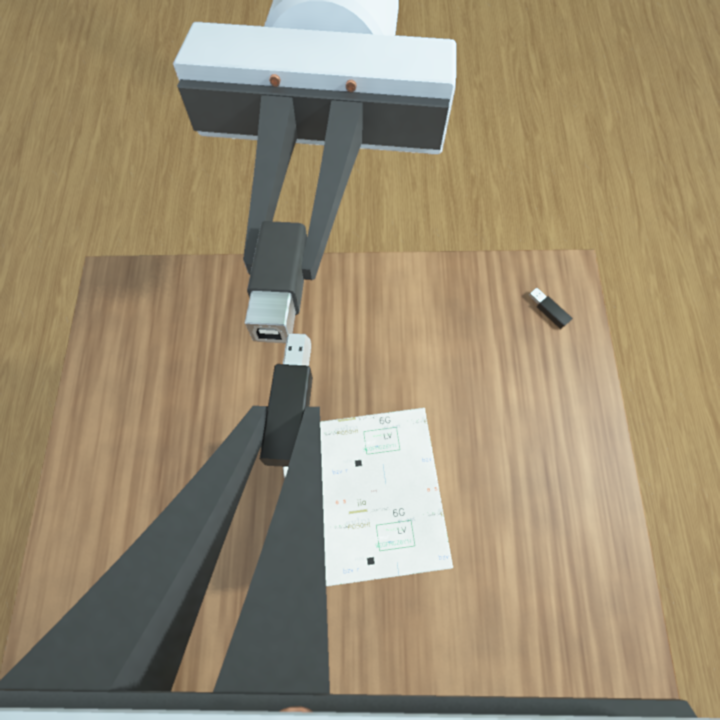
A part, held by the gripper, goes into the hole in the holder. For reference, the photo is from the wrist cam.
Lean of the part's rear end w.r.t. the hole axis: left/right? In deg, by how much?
0 deg
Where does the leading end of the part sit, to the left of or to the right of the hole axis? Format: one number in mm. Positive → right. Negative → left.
+10.4
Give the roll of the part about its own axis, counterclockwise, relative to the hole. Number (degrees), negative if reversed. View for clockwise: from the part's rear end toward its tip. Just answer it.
0
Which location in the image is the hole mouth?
(268, 333)
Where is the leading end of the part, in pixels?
(298, 338)
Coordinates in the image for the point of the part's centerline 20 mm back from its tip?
(291, 392)
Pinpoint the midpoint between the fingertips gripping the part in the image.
(287, 415)
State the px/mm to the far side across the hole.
1.4
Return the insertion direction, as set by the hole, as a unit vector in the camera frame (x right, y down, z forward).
[0.06, -0.90, 0.44]
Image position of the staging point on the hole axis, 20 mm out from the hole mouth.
(259, 387)
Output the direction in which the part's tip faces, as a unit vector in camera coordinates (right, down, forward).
[0.06, -0.90, 0.44]
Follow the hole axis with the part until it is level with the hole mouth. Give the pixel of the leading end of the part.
(299, 335)
